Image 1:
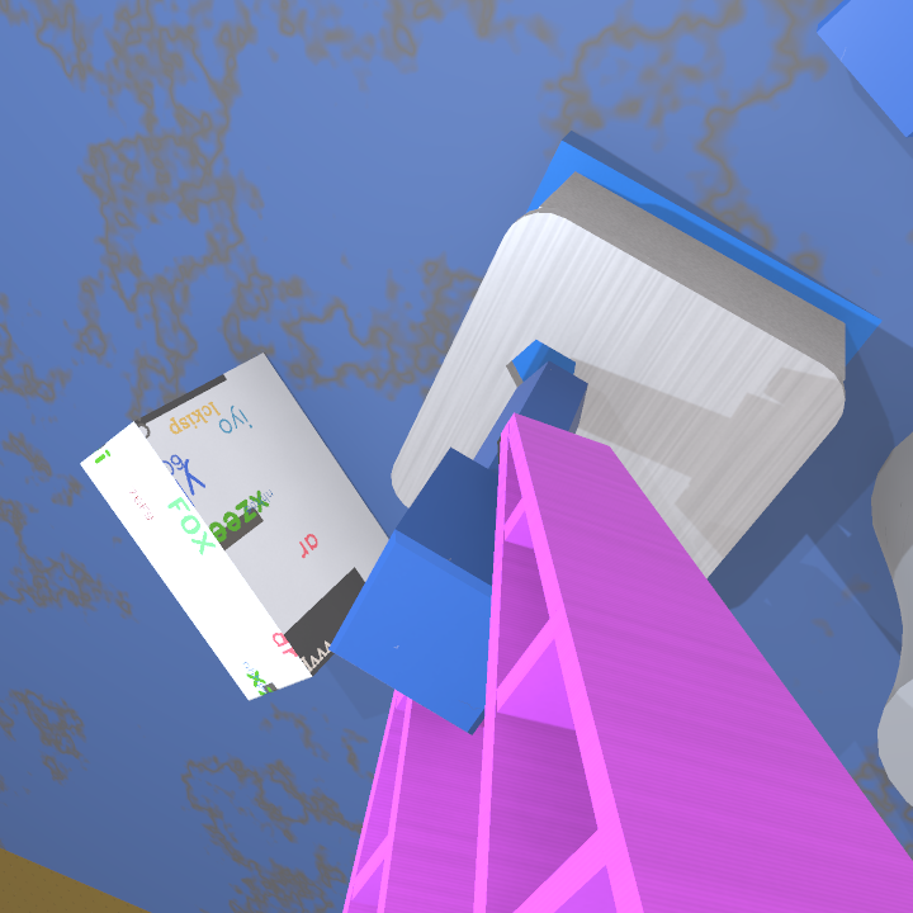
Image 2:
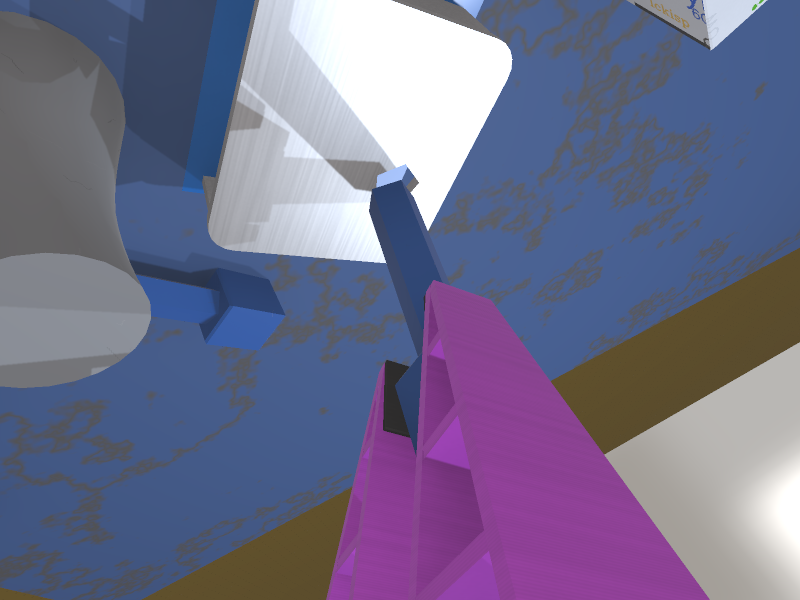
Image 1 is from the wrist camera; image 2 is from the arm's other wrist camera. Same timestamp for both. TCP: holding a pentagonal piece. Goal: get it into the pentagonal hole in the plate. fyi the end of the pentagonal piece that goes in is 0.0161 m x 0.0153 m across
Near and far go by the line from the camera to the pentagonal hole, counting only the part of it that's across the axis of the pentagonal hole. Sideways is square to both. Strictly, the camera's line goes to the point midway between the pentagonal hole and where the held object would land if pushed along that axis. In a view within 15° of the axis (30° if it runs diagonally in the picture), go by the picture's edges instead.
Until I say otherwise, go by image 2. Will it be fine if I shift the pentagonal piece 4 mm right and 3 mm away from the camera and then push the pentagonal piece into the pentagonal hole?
No. Tilt the pentagonal piece's rear end 6.3° right and 3.2° toward the camera, pivoting on its tip. Then make that move, and guide it straight in.
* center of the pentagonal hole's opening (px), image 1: [542, 375]
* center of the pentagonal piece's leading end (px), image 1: [553, 396]
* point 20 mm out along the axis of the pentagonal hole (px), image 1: [517, 413]
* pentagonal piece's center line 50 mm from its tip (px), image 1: [503, 497]
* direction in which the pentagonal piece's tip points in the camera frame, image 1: [0.26, -0.40, 0.88]
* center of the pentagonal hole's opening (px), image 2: [395, 185]
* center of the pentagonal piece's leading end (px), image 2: [390, 199]
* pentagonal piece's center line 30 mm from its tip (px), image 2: [415, 265]
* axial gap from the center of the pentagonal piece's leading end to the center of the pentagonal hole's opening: 8 mm
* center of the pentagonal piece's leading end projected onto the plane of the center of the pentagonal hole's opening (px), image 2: [382, 186]
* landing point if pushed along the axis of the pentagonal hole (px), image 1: [562, 382]
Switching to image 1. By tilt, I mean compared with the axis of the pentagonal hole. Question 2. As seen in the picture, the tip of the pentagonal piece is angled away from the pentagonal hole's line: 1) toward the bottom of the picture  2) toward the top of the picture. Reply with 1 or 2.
1
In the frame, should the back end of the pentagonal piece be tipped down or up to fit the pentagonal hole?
down
